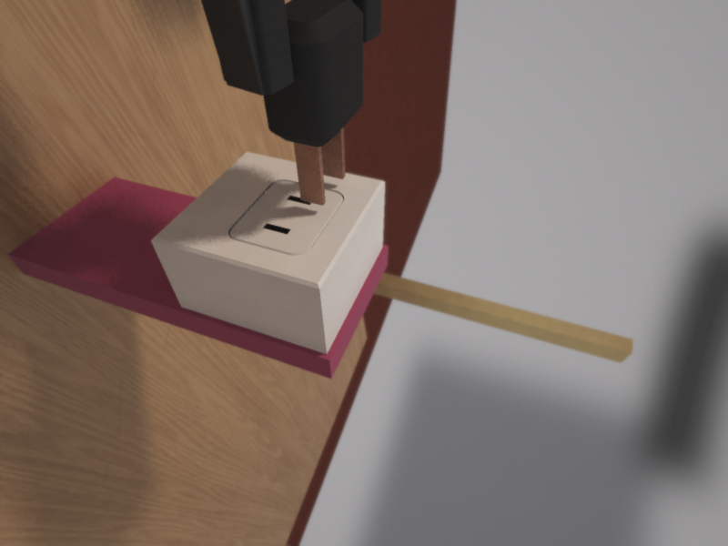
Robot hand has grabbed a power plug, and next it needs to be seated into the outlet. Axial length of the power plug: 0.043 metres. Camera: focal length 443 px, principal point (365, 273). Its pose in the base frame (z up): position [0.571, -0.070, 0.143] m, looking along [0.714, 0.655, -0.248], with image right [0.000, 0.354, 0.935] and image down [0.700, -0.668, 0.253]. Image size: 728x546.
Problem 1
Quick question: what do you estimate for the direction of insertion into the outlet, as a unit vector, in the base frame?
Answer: [1.00, 0.00, 0.00]
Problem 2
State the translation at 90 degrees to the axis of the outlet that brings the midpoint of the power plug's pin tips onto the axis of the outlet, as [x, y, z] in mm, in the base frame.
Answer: [0.0, -10.3, -5.4]
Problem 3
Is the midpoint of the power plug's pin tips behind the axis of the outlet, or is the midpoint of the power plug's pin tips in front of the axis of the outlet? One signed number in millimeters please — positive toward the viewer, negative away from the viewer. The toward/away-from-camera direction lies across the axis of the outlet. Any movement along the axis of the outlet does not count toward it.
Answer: -6.2
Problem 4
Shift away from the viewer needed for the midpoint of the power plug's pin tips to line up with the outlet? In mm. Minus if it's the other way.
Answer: -6.2
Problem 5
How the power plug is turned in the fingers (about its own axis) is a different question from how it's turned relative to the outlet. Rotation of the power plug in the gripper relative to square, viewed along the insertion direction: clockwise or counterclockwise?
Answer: Counterclockwise
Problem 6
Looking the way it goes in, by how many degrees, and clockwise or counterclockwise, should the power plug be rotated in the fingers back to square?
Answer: It should be rotated 11° clockwise back to square.
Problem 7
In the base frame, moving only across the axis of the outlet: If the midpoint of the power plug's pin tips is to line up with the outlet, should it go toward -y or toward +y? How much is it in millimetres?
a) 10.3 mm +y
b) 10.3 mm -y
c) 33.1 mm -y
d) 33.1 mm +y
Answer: b
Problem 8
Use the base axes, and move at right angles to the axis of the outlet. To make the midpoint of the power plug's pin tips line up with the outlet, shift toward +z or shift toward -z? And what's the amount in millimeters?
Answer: -z, 5.4 mm
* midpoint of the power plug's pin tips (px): (323, 189)
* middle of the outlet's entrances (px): (288, 213)
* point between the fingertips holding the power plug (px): (310, 55)
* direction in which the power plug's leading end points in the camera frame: [0.00, 0.70, 0.71]
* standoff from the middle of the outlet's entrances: 2.3 mm
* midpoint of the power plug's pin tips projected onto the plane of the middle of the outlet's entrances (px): (324, 196)
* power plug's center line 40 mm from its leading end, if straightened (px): (310, 23)
